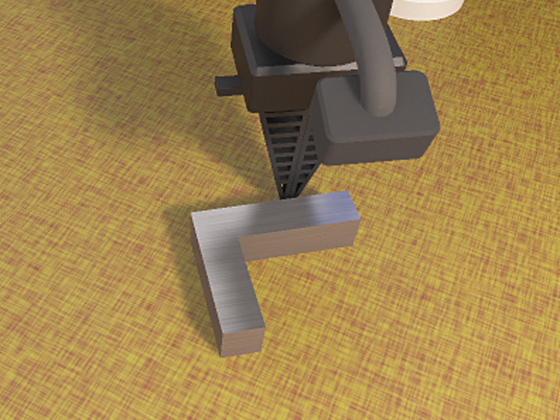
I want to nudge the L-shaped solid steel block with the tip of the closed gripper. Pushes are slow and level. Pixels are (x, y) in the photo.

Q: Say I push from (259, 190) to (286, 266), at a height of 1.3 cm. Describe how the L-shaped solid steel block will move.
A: It slides, and turns clockwise by about 20° (seen from above).
